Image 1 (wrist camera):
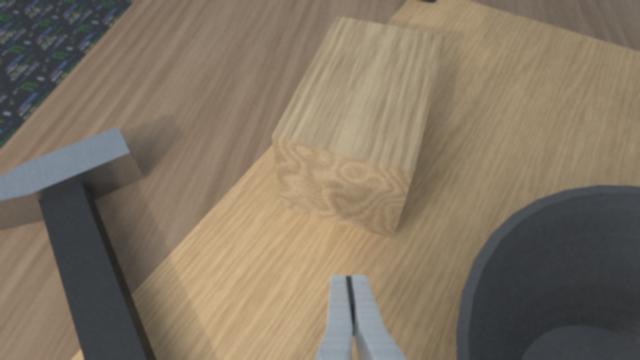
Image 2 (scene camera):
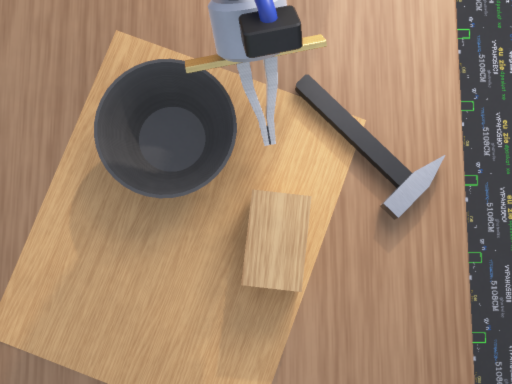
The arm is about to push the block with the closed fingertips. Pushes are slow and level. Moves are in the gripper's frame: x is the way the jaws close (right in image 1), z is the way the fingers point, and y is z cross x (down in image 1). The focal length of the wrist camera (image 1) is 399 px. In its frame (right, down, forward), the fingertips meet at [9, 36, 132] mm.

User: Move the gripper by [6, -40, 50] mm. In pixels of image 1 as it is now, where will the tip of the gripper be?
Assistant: [355, 145]

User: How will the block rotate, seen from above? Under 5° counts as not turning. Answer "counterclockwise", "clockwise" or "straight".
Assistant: straight

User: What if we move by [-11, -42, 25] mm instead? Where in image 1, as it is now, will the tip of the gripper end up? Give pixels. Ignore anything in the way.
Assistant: [315, 152]

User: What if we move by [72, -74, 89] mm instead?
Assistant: [483, 65]

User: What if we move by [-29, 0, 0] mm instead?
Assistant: [261, 289]

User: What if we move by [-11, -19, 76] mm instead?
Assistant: [315, 177]
